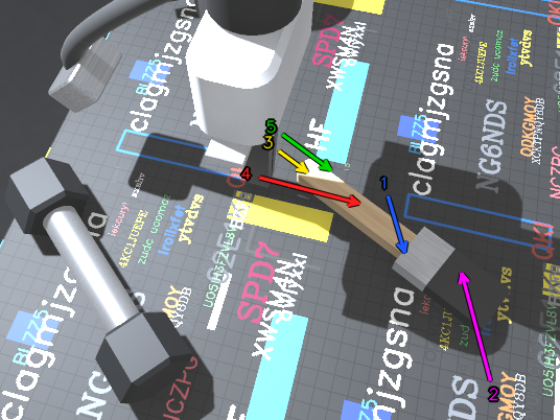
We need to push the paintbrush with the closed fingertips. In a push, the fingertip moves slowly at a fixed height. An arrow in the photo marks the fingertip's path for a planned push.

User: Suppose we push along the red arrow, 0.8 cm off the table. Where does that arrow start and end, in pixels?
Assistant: From [260, 177] to [358, 203]

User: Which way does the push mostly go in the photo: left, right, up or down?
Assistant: right

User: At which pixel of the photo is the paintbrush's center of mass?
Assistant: [405, 245]

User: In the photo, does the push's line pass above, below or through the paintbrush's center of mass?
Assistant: Above it

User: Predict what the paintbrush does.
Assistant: It slides, and turns clockwise by about 15° (seen from above).
